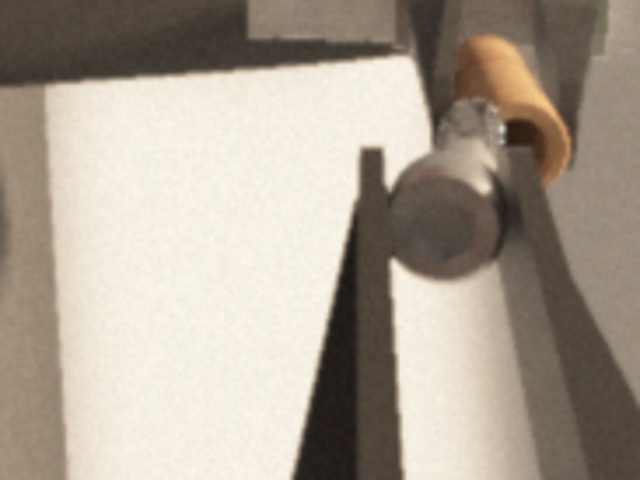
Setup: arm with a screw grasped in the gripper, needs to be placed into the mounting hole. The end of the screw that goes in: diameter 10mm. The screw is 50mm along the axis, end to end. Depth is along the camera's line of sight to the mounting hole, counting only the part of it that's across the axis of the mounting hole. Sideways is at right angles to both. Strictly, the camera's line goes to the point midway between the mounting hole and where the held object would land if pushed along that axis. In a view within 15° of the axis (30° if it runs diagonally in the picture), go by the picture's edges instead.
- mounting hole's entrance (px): (516, 150)
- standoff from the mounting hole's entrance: 1 mm
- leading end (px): (472, 126)
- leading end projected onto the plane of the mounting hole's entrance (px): (471, 125)
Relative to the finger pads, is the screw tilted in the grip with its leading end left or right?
right
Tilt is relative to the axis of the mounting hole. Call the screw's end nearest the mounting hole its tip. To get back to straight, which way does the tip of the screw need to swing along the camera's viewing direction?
Toward the camera
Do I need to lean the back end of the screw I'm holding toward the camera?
No.
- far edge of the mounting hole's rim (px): (528, 179)
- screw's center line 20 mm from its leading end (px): (461, 161)
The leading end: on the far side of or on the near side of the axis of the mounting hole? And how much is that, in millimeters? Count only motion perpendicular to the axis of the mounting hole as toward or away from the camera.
near side, 7 mm
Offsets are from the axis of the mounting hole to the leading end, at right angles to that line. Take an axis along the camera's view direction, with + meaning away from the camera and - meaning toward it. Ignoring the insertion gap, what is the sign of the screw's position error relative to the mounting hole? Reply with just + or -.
-
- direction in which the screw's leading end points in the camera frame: [0.22, -0.26, 0.94]
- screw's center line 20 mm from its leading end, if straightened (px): (486, 164)
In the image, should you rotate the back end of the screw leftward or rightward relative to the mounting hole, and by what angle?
Rightward, 9°
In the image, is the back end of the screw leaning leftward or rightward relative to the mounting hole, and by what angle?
Leftward, 9°
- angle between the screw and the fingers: 15 degrees
